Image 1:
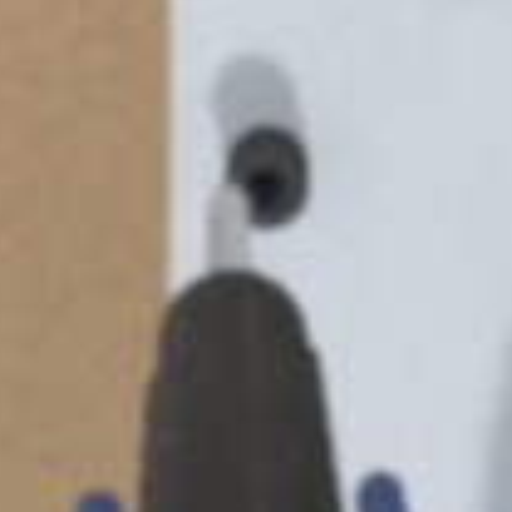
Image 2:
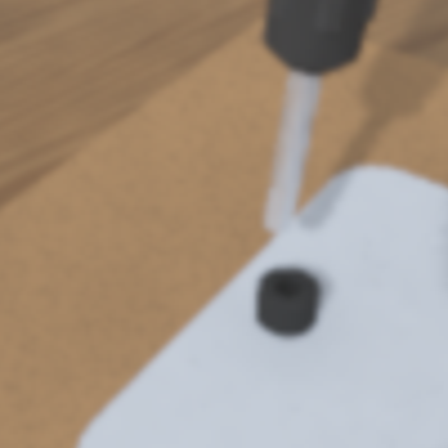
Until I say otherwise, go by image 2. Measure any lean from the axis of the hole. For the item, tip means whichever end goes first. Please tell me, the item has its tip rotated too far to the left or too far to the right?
Too far to the left.

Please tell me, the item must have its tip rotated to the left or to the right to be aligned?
To the right.

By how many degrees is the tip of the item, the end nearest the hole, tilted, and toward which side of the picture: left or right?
4° to the left

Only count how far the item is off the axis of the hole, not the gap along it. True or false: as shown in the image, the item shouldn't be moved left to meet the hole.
True

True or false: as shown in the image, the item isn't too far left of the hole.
False

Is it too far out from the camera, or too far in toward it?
Too far out from the camera, 3.8 mm.
